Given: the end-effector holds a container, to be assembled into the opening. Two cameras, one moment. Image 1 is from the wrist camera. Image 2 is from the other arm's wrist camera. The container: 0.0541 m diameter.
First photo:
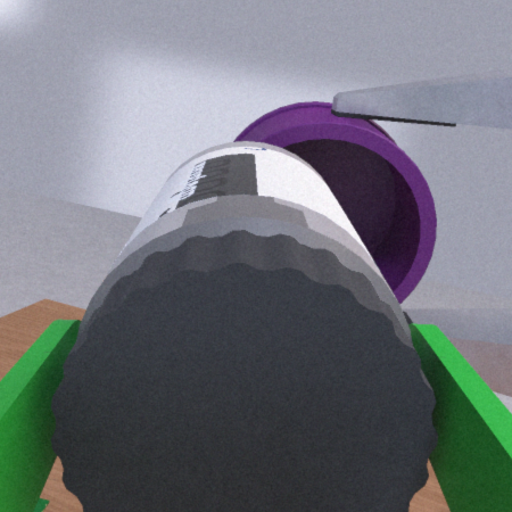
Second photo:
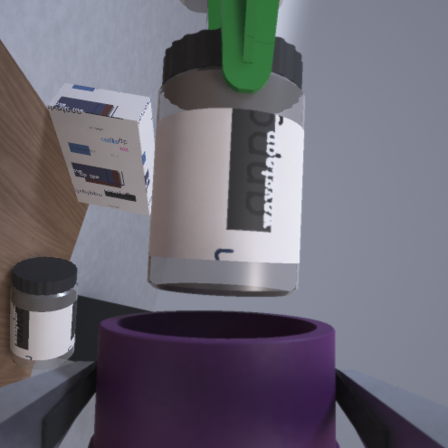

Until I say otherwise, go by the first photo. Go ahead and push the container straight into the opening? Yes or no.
No. Tilt the container's back end 2 degrees left, pivoting on its leading end. Move the container 22.1 mm right and 6.0 mm farther from the camera. Then push it straight in.
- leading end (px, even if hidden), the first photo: (245, 233)
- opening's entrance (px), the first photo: (320, 235)
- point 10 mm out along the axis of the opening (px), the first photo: (324, 248)
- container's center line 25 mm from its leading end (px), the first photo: (244, 268)
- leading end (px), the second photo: (222, 288)
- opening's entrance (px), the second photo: (216, 321)
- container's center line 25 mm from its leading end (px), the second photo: (225, 220)
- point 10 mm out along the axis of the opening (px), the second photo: (217, 288)
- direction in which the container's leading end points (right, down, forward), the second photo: [-0.05, 1.00, -0.06]
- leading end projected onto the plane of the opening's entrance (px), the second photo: (221, 313)
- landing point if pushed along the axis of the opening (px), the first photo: (246, 223)
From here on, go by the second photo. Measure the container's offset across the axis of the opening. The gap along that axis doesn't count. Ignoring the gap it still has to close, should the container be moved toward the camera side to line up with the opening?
Yes
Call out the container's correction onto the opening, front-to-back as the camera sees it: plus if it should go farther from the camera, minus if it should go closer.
-22.9 mm
